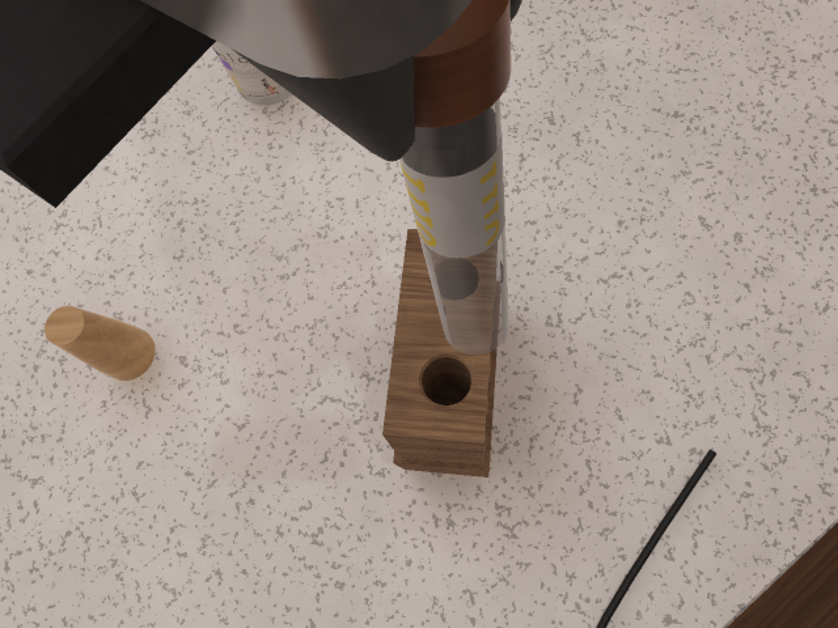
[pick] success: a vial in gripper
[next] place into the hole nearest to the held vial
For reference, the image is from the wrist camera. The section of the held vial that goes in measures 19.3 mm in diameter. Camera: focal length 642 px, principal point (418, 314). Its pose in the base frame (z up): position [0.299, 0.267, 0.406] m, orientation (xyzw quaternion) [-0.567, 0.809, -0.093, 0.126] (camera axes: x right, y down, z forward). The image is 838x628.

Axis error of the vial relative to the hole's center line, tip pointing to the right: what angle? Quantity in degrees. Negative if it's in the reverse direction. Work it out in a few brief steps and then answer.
Tip at (476, 325)
50 mm back along its center line: (462, 231)
If it were straight, that would be at (474, 247)
The difference has a component of 11.5 px to the left
At about 4.49 px/mm, that's 11.5 / 4.49 = 2.6 mm
Its back end leans asin(2.6 / 50) = 3° that way, so its tip points to the right
=> 3
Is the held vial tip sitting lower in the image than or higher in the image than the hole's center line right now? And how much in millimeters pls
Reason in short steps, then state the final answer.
Tip at (476, 325), hole at (446, 380)
Gap along the axis ≈ 89.3 mm
Pushed straight in, it lands at (478, 399)
Its miss has a component of 19.4 px toward the bottom of the picture
Scale that way ≈ 2.28 px/mm
Offset = 19.4 / 2.28 = 8.5 mm
=> Lower, 8.5 mm
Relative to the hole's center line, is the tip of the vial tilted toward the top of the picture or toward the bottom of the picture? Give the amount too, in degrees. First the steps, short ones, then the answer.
Tip at (476, 325)
50 mm back along its center line: (462, 231)
If it were straight, that would be at (474, 247)
The difference has a component of 17.7 px toward the top of the picture
At about 3.97 px/mm, that's 17.7 / 3.97 = 4.5 mm
Its back end leans asin(4.5 / 50) = 5° that way, so its tip points toward the bottom of the picture
=> Down, 5 degrees
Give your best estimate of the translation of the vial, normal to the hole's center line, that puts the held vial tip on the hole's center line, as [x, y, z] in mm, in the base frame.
[12.3, 9.9, -0.5]
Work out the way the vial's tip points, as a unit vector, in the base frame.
[-0.17, 0.01, -0.99]
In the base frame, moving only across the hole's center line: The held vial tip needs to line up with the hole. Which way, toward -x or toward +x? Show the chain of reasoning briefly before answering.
Move to the right ≈ -13.3 mm, along [-0.32, -0.95, -0.01]
Move toward the bottom of the picture ≈ -8.5 mm, along [-0.94, 0.32, 0.07]
x: -13.3 × -0.32 + -8.5 × -0.94 = 12.2 mm
=> +x
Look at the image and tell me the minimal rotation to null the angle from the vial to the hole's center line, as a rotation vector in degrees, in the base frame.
[1, -6, 0]
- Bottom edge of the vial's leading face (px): (477, 353)
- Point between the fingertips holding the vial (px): (444, 76)
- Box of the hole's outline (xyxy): [421, 356, 471, 404]
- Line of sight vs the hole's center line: 16 degrees
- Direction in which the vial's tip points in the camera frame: [0.14, 0.44, 0.89]
